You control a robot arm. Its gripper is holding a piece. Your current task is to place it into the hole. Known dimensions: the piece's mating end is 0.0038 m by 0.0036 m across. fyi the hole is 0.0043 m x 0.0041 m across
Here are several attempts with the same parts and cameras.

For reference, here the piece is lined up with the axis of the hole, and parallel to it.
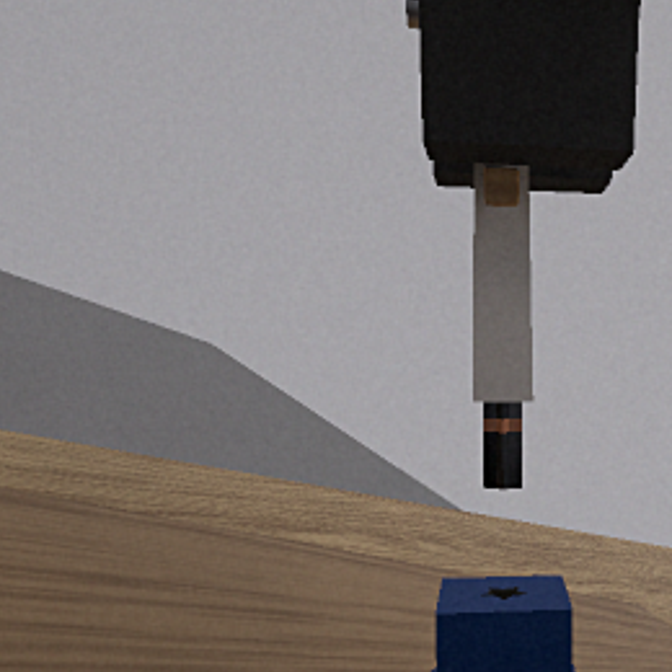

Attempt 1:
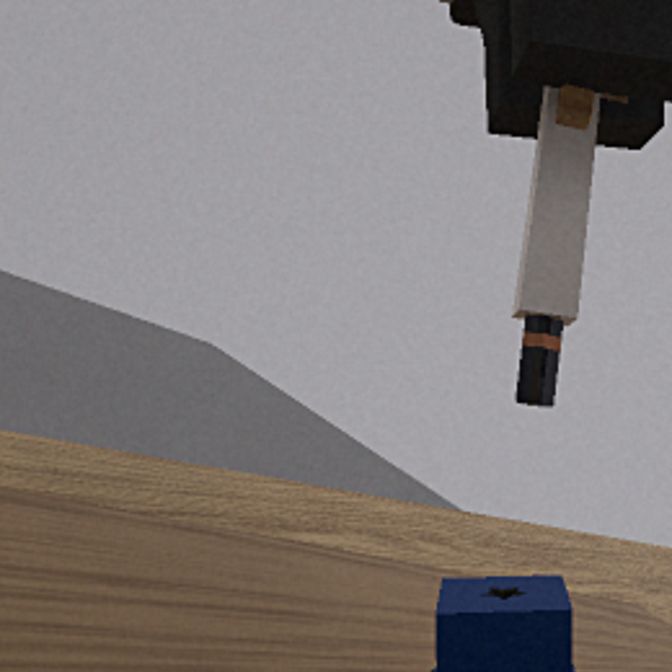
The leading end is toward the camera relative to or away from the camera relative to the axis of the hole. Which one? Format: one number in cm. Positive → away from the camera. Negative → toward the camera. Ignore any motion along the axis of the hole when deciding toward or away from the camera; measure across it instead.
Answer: 0.01
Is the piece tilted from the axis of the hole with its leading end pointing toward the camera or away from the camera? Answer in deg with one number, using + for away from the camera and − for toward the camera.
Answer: -7

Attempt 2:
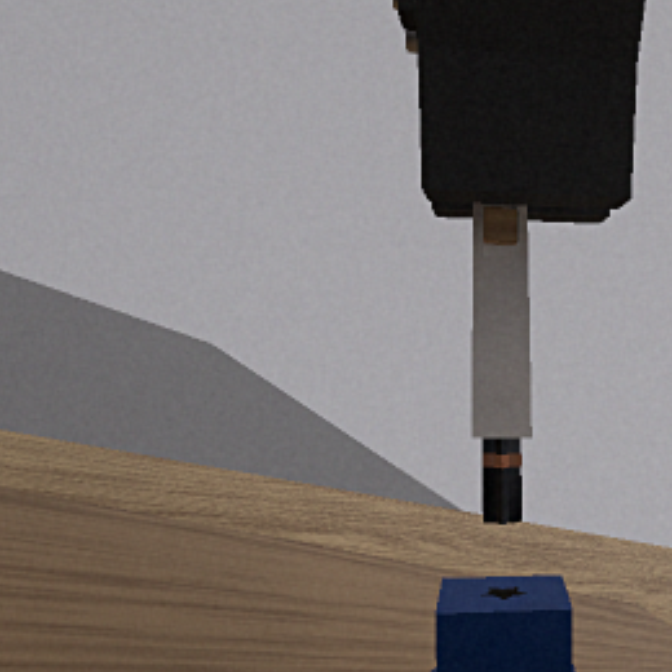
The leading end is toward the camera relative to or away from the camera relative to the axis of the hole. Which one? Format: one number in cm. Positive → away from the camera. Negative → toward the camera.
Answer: 0.00
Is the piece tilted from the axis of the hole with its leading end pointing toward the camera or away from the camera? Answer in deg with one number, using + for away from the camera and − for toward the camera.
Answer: 0

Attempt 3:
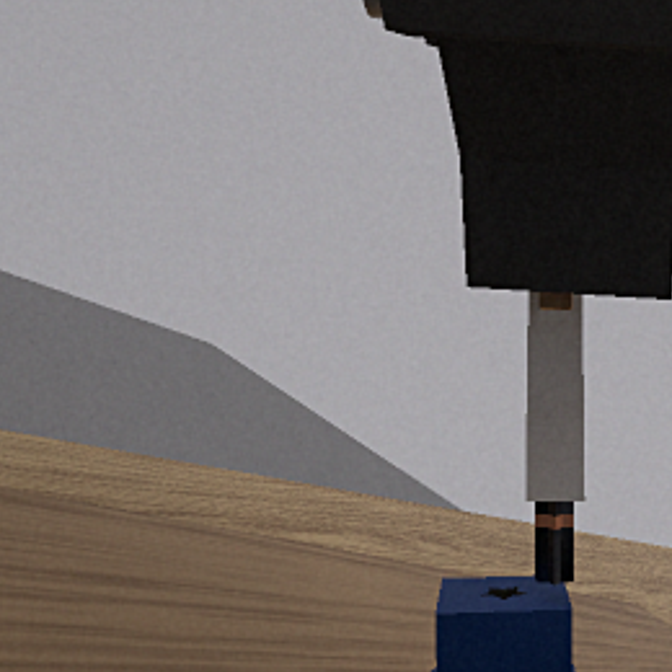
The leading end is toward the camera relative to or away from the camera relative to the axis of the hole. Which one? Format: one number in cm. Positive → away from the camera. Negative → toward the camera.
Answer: -0.11
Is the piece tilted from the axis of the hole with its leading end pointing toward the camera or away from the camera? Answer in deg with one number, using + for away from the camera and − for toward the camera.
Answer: 0

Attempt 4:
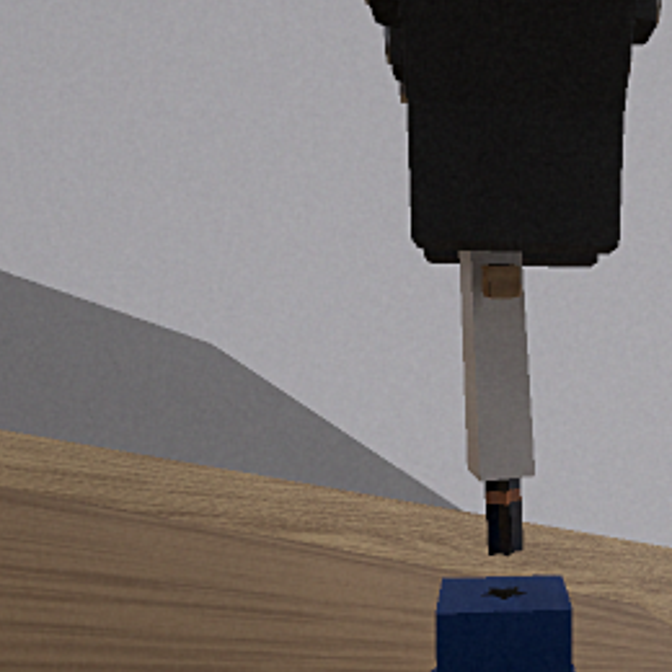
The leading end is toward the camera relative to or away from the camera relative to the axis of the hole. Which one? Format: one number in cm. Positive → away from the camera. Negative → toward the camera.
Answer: 0.50
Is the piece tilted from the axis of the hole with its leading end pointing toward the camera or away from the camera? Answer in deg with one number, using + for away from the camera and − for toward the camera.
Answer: 6

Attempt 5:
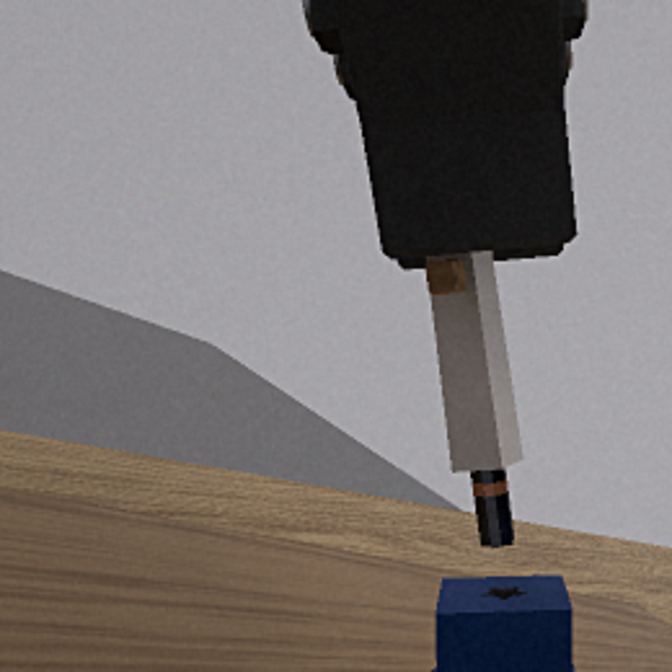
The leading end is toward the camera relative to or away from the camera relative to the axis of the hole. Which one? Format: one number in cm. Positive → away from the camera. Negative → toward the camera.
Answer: 0.67
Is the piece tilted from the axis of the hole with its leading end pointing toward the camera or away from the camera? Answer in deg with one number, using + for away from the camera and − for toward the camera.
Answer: 1

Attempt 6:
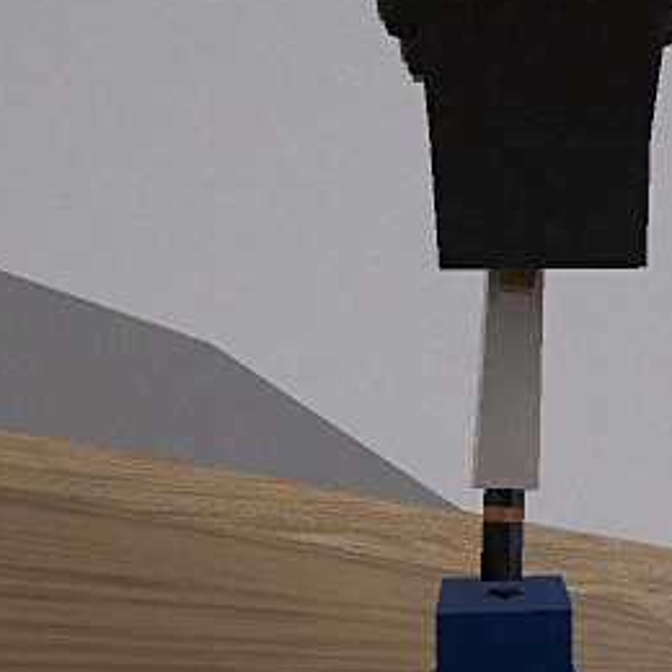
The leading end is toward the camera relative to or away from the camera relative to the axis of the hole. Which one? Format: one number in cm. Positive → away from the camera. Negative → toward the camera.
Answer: -0.64
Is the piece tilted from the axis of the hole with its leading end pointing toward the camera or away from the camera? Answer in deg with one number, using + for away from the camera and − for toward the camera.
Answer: -10

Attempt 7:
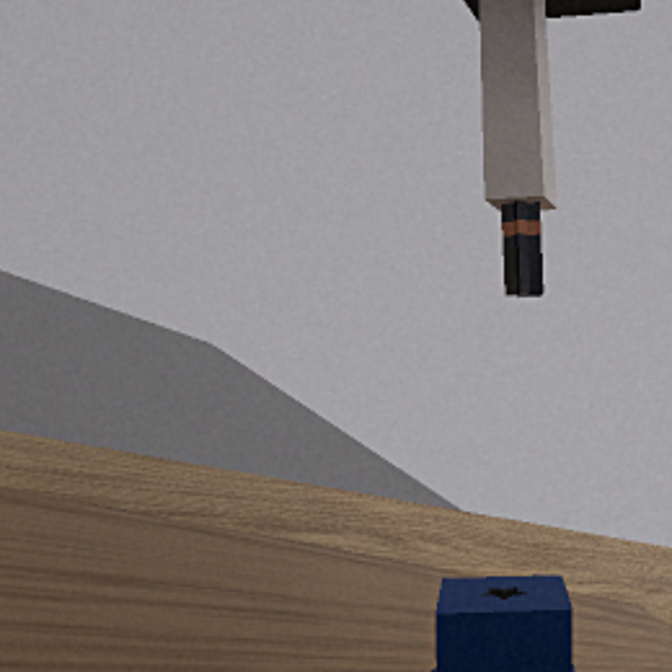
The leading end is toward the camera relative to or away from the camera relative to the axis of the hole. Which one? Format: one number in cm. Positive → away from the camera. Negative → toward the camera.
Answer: 0.01
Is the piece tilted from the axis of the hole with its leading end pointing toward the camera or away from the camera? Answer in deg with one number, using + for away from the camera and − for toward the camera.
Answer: -4
